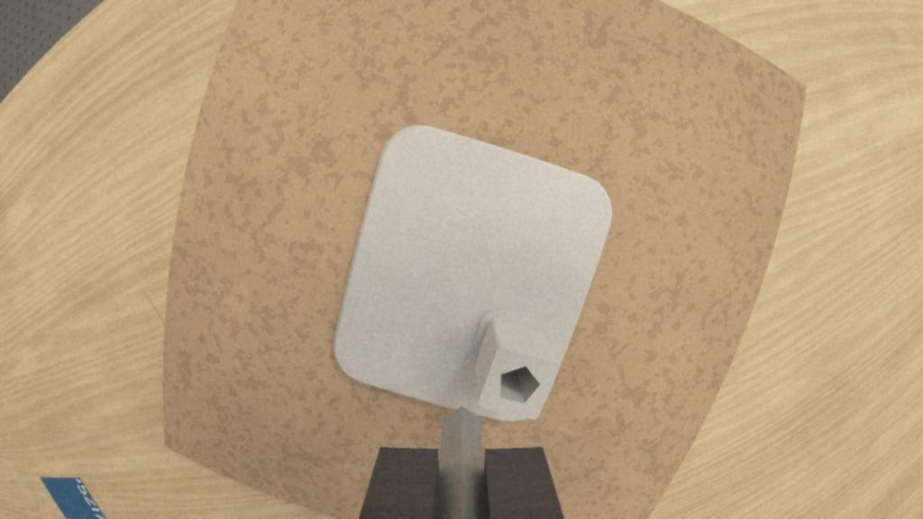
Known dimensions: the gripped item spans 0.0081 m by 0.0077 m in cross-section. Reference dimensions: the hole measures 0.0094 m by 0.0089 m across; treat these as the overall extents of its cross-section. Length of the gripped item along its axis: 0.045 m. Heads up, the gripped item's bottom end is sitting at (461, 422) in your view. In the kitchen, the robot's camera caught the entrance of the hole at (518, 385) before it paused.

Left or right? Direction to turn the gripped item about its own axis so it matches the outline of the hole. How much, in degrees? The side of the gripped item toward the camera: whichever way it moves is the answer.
right, 17 degrees
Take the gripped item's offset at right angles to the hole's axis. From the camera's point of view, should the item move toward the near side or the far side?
Toward the near side.
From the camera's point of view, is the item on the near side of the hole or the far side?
The far side.
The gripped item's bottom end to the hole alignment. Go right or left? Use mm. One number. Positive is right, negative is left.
13.4
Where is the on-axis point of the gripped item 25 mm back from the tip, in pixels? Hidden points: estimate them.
(461, 497)
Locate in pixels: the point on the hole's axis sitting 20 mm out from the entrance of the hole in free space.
(532, 433)
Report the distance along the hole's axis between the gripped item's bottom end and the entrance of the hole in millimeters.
4.4 mm
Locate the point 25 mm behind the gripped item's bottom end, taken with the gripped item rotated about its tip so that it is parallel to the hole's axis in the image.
(461, 497)
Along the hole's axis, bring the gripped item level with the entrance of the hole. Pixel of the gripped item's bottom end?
(461, 412)
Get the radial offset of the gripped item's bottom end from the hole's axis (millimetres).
14.3 mm
